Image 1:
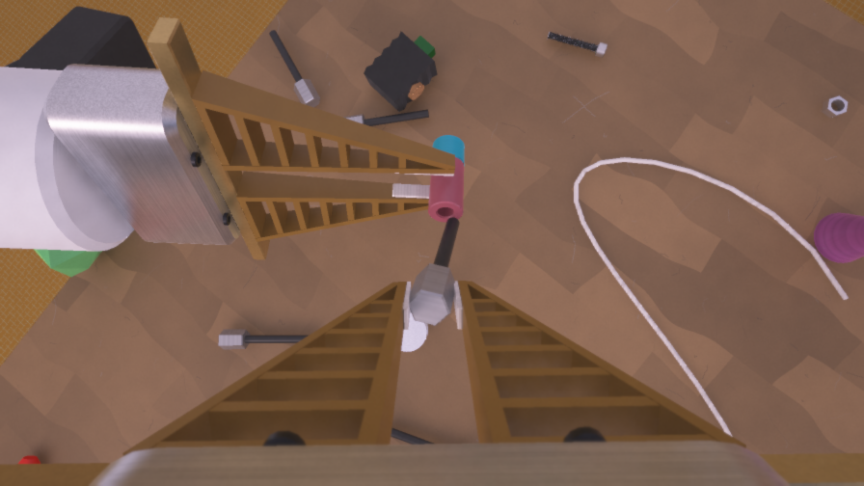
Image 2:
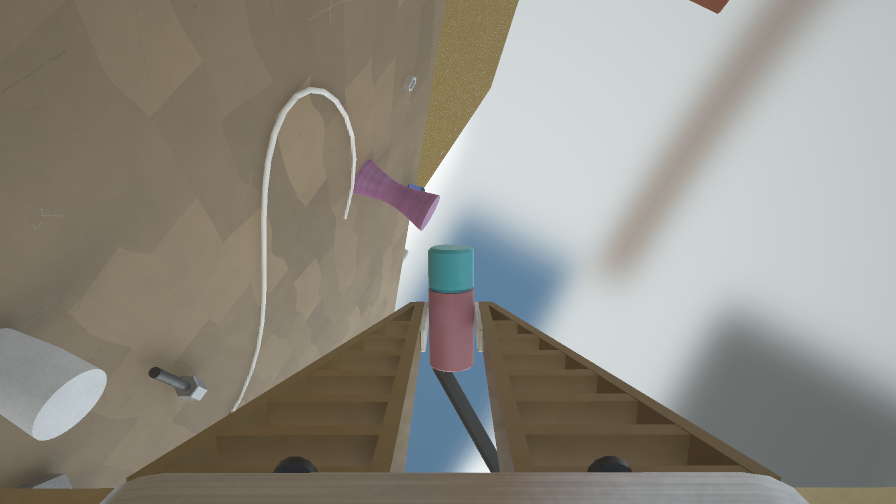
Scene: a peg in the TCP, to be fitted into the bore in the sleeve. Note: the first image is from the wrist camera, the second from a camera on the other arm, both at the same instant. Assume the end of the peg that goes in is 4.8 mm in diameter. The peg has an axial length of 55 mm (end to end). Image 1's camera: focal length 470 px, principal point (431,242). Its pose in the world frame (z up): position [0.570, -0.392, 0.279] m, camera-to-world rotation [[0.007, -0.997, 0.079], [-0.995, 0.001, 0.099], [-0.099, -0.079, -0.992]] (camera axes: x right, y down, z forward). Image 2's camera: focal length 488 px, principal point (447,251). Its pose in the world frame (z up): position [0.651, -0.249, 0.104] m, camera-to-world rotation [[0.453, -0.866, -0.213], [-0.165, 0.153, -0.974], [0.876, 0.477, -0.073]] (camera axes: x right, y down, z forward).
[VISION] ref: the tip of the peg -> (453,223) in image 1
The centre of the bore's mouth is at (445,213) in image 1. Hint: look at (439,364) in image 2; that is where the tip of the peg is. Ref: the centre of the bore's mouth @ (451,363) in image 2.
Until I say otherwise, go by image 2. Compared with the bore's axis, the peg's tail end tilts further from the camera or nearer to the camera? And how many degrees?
11° nearer
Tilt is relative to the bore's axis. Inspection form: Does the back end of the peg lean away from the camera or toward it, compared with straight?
The back end leans 11° toward the camera.
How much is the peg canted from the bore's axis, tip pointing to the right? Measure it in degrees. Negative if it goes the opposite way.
-29
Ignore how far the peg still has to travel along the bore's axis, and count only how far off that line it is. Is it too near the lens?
No
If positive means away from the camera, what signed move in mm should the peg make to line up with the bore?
-3.2 mm
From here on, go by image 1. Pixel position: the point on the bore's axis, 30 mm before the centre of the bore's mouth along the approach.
(442,287)
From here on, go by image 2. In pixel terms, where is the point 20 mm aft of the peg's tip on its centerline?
(473,424)
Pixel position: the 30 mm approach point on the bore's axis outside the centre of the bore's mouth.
(452,460)
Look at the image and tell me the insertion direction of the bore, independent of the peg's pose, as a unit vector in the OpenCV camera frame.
[-0.01, -0.99, -0.15]
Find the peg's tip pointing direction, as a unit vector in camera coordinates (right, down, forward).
[-0.49, -0.87, 0.02]
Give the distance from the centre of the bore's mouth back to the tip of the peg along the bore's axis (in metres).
0.0016
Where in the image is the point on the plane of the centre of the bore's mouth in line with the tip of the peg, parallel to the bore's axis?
(439,359)
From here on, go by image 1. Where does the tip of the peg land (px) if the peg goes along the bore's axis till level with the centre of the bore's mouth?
(453,219)
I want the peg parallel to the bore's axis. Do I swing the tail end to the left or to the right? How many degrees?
6° right
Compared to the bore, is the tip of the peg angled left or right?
Right.
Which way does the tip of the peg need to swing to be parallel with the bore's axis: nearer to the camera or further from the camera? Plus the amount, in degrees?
30° nearer
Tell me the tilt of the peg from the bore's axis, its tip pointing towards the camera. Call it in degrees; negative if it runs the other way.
-30
